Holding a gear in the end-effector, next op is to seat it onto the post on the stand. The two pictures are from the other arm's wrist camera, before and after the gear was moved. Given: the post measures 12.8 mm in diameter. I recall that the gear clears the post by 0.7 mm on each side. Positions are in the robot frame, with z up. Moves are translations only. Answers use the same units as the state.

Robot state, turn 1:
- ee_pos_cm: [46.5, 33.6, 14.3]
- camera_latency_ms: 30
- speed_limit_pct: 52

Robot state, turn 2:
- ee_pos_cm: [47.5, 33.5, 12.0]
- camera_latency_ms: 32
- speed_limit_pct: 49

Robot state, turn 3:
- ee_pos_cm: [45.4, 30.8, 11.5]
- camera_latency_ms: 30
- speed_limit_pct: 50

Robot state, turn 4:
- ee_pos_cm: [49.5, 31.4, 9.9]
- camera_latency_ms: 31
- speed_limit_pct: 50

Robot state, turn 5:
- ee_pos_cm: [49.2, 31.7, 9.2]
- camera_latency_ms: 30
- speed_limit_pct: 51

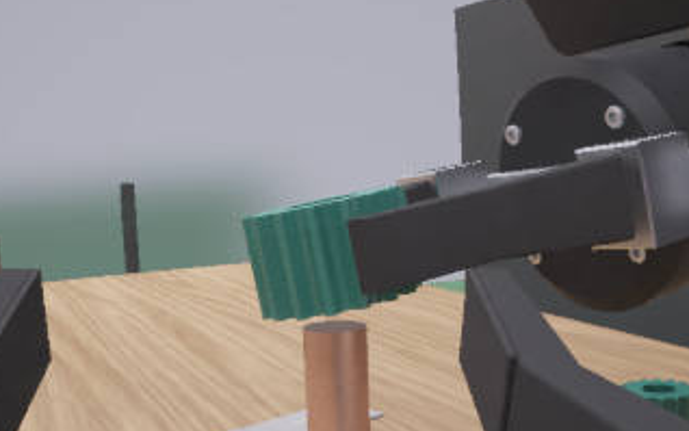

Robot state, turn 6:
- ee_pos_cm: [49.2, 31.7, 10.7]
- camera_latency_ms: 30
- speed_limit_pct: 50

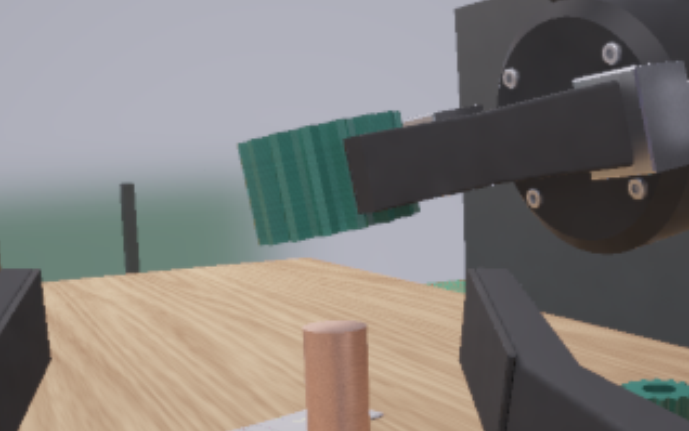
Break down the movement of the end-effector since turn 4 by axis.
[-0.3, 0.3, 0.8]
